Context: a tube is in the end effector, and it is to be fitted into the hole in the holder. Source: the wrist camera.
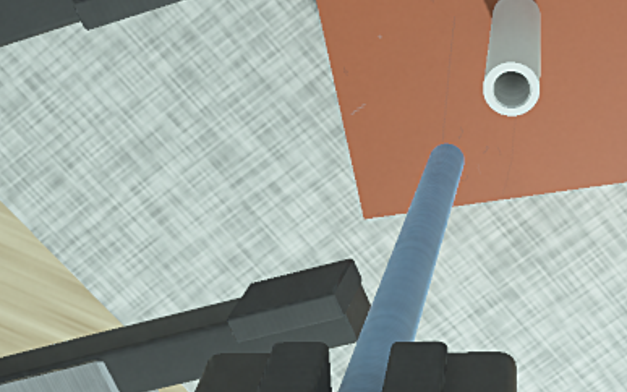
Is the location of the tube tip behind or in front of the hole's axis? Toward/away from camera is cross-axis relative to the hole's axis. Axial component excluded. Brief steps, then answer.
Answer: Tip at [446, 160], hole at [511, 89]
Gap along the axis ≈ 12.5 mm
Pushed straight in, it lands at [450, 136]
Its miss has a component of 54.8 px away from the viewer
Scale that way ≈ 4.81 px/mm
Offset = 54.8 / 4.81 = 11.4 mm
So: Behind
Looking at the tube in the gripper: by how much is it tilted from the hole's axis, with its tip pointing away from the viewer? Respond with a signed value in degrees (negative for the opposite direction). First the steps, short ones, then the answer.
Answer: If it were straight, the tube would be seen about 22° from end-on
It's seen about 15° from end-on
Its tail end leans 22 - 15 = 7° toward the viewer, so its tip points away from the viewer
So: 7
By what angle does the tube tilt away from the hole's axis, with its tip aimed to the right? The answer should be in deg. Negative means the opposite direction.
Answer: 2
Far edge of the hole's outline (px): [509, 106]
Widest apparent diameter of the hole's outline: 37 px
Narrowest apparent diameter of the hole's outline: 35 px
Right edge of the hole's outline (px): [529, 91]
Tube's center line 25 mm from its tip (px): [435, 195]
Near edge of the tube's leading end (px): [448, 143]
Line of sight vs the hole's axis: 19 deg
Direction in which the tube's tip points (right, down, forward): [0.01, -0.21, 0.98]
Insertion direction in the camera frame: [0.00, -0.35, 0.94]
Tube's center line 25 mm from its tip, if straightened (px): [437, 215]
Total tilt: 8 deg
